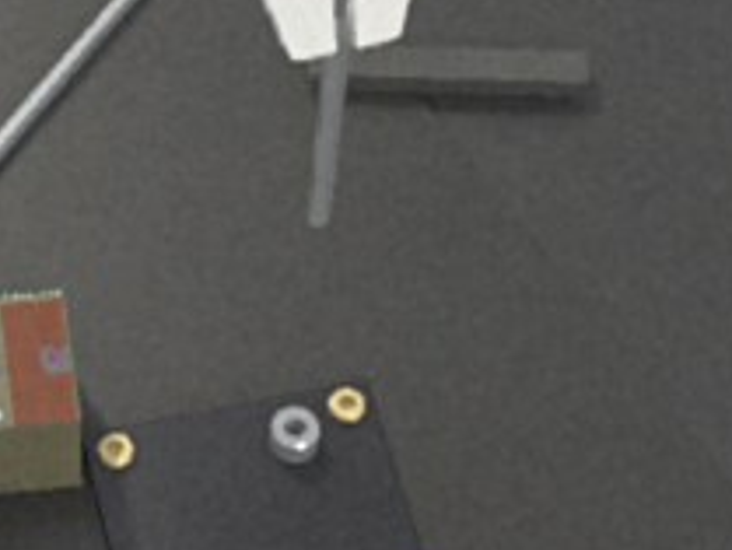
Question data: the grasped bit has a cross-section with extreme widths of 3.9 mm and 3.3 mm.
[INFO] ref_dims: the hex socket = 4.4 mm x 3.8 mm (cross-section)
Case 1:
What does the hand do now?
Roll the grasped bit 3° clockwise, as seen from its top. Shift the grasped bit 0.8 mm nearer to the camera. Then guide it straight in.

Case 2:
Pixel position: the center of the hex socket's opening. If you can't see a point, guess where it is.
(295, 426)

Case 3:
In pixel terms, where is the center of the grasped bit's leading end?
(317, 219)

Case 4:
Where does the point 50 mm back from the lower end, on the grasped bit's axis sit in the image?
(339, 30)

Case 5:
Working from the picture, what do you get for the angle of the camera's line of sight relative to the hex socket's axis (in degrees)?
31°

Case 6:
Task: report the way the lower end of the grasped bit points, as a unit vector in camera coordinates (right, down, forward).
[0.01, 0.52, 0.85]

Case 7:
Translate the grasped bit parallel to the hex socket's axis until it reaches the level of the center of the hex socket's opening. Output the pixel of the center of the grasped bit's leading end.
(294, 422)
